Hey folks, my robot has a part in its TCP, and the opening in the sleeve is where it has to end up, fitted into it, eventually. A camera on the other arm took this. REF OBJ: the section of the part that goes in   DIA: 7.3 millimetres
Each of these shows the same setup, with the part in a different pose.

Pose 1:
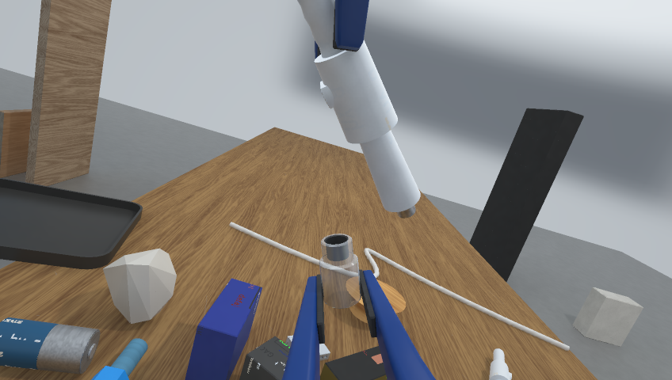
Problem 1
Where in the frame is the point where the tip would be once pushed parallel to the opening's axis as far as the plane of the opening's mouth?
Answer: (407, 220)

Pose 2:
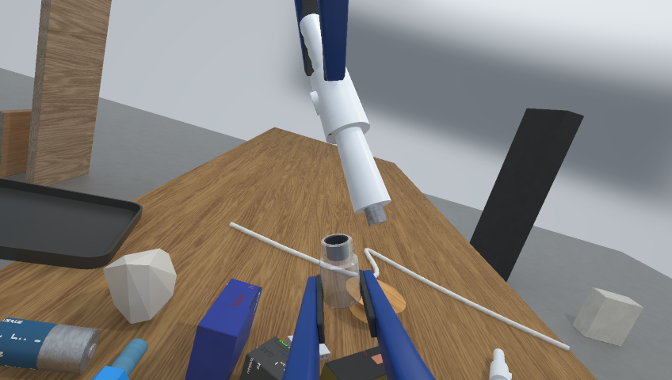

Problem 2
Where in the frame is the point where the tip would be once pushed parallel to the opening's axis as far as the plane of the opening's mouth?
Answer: (378, 228)

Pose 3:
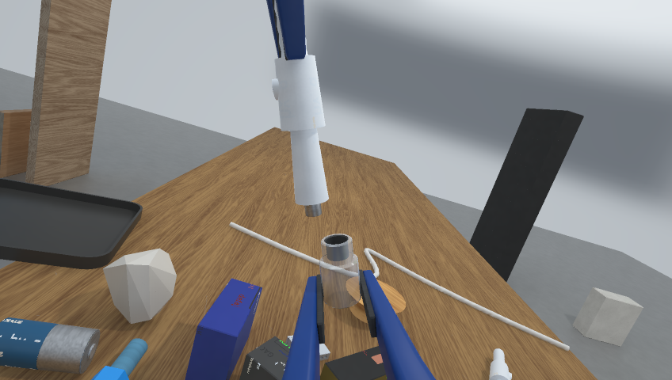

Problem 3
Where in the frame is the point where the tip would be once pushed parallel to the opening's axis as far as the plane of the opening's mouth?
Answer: (313, 214)

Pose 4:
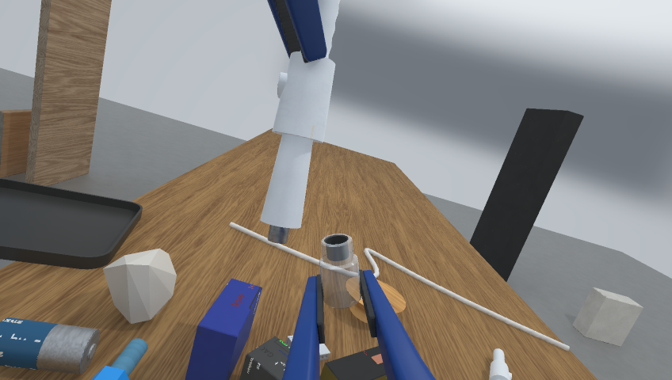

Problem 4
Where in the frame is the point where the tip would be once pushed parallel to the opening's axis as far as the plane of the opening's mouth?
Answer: (277, 244)

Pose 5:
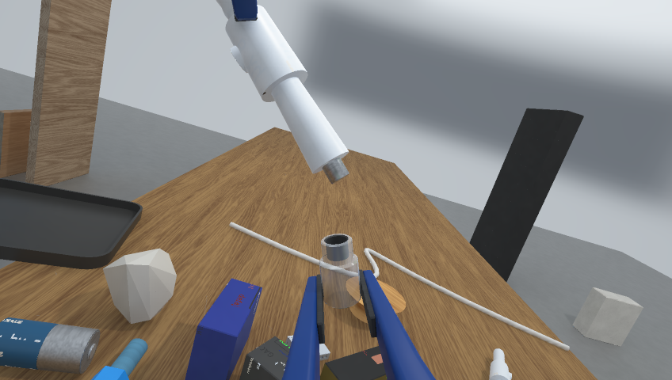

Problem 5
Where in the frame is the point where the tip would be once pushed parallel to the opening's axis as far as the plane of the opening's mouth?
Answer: (346, 237)

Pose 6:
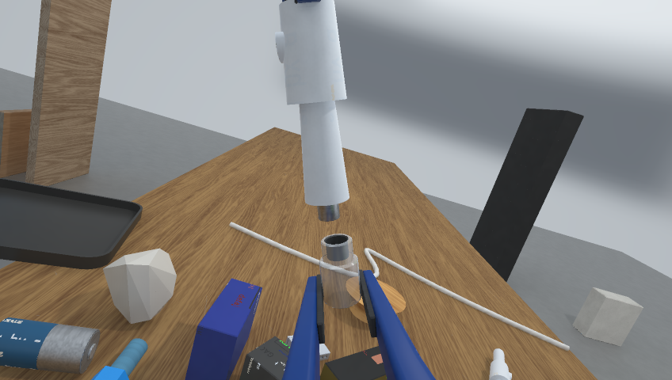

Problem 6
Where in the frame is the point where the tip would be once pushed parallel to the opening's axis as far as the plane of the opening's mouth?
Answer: (332, 246)

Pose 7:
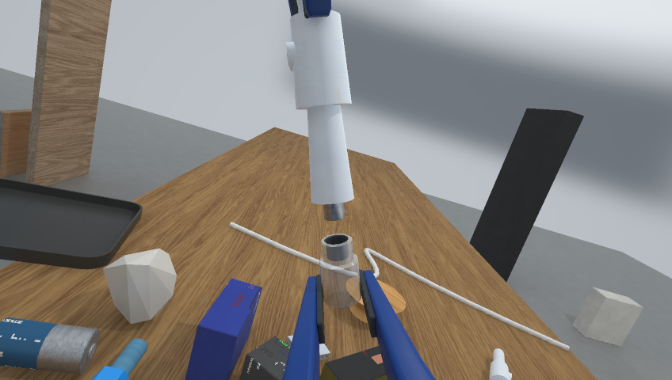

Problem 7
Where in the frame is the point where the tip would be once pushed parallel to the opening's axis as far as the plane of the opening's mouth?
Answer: (337, 241)

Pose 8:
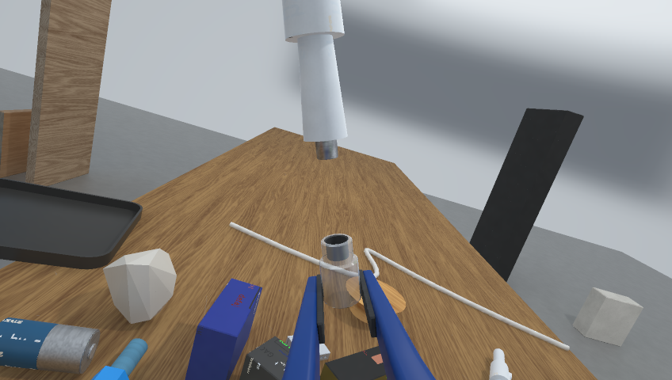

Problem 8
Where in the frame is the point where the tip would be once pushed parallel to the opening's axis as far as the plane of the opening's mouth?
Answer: (336, 239)
